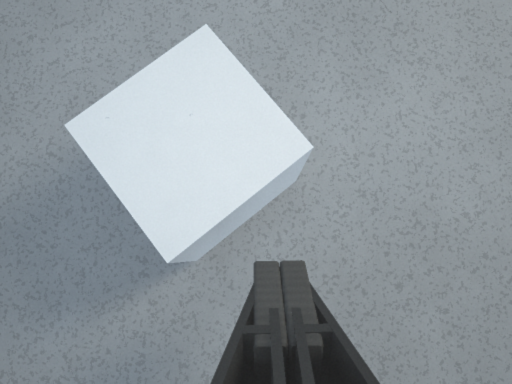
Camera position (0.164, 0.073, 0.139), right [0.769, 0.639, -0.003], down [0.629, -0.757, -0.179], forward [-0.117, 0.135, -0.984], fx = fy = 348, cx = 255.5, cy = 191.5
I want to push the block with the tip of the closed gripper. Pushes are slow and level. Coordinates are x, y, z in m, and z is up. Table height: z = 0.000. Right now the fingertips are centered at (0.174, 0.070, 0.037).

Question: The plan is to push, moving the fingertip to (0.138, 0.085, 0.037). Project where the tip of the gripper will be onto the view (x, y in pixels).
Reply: (214, 170)

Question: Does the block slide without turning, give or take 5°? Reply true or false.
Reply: true

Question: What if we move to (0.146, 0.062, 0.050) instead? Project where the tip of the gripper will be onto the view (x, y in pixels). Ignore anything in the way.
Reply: (173, 246)
